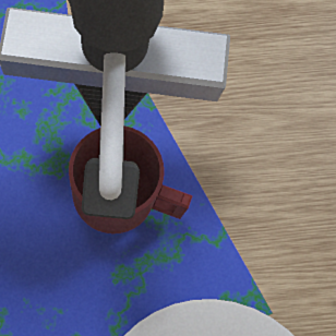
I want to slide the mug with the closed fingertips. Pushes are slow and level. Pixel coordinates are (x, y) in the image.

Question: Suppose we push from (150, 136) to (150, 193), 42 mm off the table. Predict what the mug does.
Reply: It slides, and turns clockwise by about 30° (seen from above).
